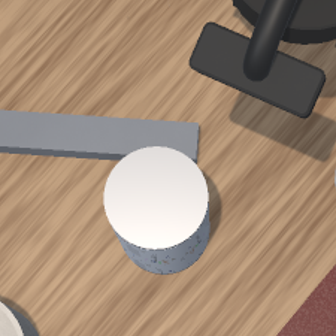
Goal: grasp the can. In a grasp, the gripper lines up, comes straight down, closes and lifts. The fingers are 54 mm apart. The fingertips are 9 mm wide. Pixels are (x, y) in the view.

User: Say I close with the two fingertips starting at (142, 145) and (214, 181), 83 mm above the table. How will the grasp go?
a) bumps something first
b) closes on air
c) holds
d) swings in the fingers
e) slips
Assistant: e
